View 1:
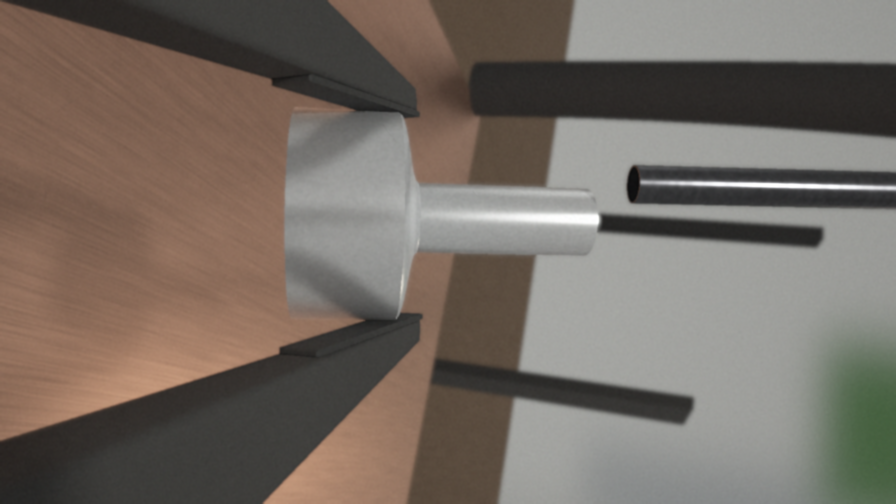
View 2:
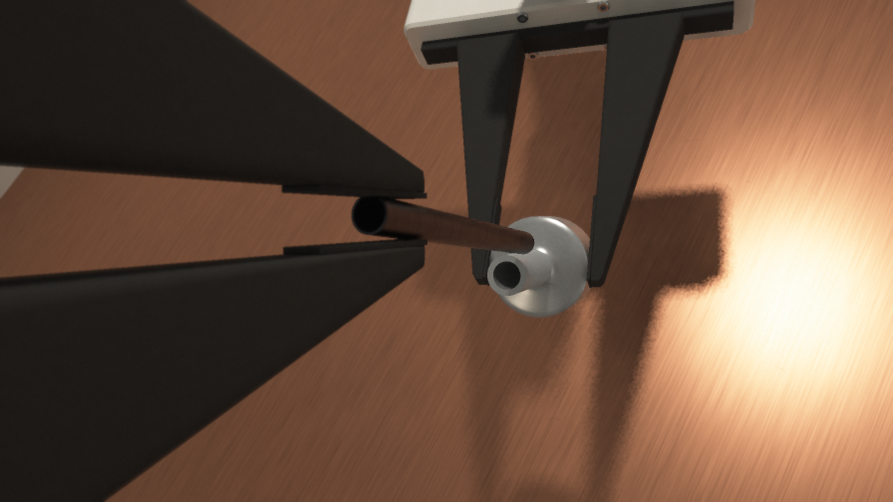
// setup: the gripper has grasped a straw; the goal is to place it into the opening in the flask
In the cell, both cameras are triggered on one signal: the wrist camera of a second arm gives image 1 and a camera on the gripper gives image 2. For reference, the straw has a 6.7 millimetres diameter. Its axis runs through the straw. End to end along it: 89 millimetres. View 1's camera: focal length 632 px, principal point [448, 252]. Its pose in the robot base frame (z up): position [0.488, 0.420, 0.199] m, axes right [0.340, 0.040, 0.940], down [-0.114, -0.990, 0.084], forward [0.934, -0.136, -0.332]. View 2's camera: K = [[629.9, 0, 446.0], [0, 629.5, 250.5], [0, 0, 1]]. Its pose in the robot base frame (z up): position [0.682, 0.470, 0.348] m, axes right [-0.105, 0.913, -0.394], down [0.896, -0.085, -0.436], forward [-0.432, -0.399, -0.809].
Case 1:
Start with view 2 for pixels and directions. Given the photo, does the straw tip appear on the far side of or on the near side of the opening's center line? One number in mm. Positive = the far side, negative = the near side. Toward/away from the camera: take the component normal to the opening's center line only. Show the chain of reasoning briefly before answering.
View 2: tip at [523, 242], opening at [506, 275]
View 1: tip at [633, 184], opening at [584, 222]
Let g be the gap along the axis, d the offset away from view 2's camera, and s the offset downward in view 2
s ≈ -8.5 mm
In view 2 it looks -7.2 mm out along the axis: 0.32 g + 0.95 d + 0.07 s = -7.2
In view 1 it looks 7.7 mm out along the axis: 0.93 g - 0.07 d - 0.36 s = 7.7
Solving: g = 4.4 mm, d = -8.4 mm
=> -8.4

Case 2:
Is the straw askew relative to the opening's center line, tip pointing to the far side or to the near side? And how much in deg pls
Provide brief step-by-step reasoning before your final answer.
If it were straight, the straw would be seen about 17° from end-on
It's seen about 16° from end-on
Its tail end leans 17 - 16 = 1° to the near side, so its tip points to the far side
=> far side, 1 deg

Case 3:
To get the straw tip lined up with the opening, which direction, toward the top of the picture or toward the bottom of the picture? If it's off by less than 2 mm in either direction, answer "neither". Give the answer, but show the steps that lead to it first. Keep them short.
Tip at [523, 242], opening at [506, 275]
Gap along the axis ≈ 4.4 mm
Pushed straight in, it lands at [527, 242]
Its miss has a component of 28.3 px toward the top of the picture
Scale that way ≈ 3.35 px/mm
Offset = 28.3 / 3.35 = 8.4 mm
=> down

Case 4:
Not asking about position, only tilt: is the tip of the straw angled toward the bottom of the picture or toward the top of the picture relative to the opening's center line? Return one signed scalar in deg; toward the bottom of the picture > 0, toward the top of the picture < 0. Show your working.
Tip at [523, 242]
50 mm back along its center line: [459, 231]
If it were straight, that would be at [457, 251]
The difference has a component of 19.7 px toward the top of the picture
At about 4.6 px/mm, that's 19.7 / 4.6 = 4.3 mm
Its tail end leans asin(4.3 / 50) = 5° that way, so its tip points toward the bottom of the picture
=> 5
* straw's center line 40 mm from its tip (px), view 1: [859, 189]
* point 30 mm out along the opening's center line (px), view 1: [734, 226]
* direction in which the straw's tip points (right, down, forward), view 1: [-1.00, -0.02, -0.07]
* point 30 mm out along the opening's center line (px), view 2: [470, 285]
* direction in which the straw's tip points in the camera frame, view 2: [0.39, 0.04, 0.92]
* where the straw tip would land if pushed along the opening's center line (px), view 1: [608, 183]

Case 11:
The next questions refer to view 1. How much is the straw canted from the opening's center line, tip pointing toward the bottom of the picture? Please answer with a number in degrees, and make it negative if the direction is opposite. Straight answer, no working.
1
